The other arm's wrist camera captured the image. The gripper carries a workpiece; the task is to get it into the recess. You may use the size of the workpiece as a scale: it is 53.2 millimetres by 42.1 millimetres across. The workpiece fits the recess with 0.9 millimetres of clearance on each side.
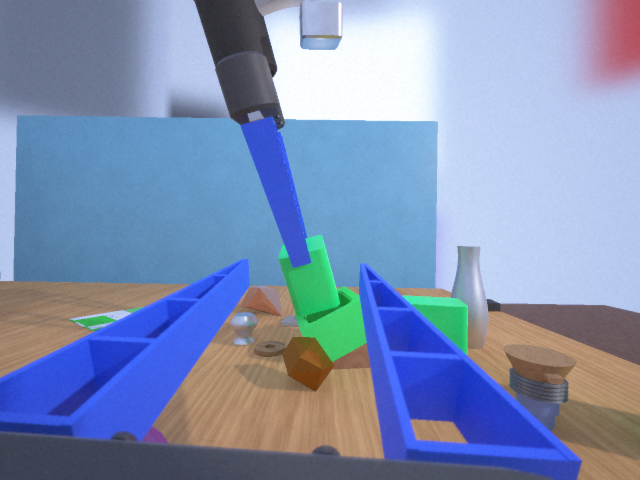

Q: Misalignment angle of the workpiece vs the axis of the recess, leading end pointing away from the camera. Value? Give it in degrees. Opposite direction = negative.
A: 11
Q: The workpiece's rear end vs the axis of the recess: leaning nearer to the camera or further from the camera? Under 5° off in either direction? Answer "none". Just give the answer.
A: nearer
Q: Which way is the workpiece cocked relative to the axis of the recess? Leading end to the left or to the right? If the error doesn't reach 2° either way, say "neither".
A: left
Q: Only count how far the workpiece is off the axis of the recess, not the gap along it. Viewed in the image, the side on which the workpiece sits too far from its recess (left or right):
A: Left
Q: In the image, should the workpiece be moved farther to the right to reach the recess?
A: Yes
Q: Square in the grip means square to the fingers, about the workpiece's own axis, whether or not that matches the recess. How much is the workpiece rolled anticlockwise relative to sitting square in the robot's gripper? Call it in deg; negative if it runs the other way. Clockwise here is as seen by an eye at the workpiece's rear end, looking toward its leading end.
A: -1
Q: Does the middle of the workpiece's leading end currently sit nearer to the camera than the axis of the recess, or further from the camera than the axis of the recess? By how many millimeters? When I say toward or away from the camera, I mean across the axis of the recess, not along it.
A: Unclear from this view: somewhere between 7.0 mm nearer and 9.0 mm further. A closer look or another angle would help.
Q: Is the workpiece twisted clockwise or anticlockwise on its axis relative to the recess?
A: clockwise
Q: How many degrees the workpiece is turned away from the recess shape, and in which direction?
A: 11° clockwise
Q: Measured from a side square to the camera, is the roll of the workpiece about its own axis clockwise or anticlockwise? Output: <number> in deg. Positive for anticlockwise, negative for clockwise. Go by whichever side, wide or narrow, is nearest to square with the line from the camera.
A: -5
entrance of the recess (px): (325, 305)
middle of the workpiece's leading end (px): (317, 299)
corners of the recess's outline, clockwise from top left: (302, 309), (338, 290), (352, 300), (308, 323)
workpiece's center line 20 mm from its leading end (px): (311, 281)
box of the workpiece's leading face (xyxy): [295, 284, 340, 318]
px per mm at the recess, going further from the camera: 0.3
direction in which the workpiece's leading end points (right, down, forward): [0.26, 0.94, 0.24]
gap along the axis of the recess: 7.8 mm
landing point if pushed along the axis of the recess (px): (320, 306)
